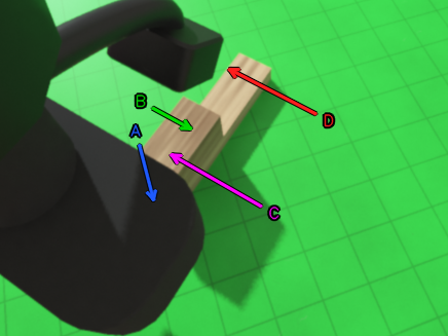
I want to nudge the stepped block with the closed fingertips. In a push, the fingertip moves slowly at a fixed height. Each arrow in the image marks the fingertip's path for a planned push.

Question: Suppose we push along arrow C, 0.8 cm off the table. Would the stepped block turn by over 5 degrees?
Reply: Yes.
